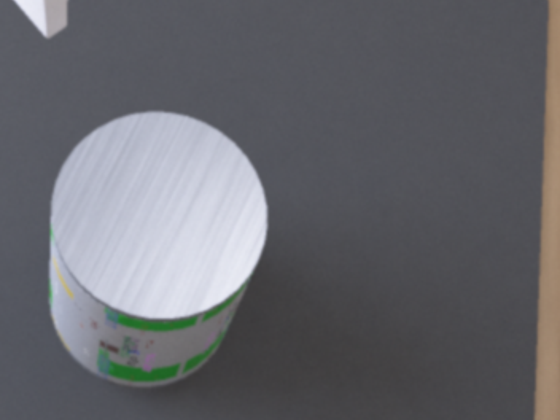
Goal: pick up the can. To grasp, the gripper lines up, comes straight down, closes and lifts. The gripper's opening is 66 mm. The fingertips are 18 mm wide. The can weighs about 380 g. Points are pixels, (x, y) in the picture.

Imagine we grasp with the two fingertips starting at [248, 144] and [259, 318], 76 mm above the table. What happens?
It slips out as the fingers close.
